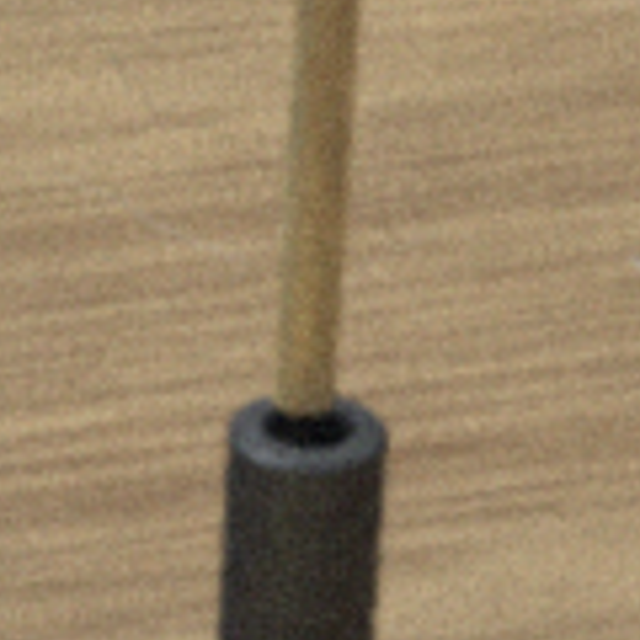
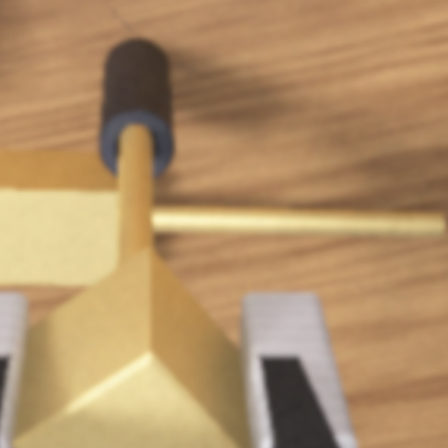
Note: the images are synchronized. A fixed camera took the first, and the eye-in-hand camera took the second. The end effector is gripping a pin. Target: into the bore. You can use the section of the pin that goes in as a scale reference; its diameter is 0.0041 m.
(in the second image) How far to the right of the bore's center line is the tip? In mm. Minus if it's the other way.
-0.2

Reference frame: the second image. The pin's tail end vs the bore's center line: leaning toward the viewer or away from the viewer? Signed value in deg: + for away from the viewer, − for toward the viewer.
1

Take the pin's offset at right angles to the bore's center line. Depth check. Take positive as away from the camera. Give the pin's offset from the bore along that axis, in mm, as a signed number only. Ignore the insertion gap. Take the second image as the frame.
-1.8

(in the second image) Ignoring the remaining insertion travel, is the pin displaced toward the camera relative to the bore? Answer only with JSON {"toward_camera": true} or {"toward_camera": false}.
{"toward_camera": true}
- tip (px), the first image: [303, 398]
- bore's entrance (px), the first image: [308, 426]
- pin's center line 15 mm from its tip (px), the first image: [315, 194]
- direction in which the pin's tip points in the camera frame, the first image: [-0.01, 0.84, 0.54]
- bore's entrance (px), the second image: [136, 148]
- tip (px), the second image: [135, 139]
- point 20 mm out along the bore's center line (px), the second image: [137, 211]
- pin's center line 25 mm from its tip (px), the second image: [135, 224]
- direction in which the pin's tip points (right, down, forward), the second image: [0.00, -0.54, 0.84]
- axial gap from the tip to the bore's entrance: 1.1 mm
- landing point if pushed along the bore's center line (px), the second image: [135, 136]
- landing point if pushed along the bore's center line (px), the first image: [302, 413]
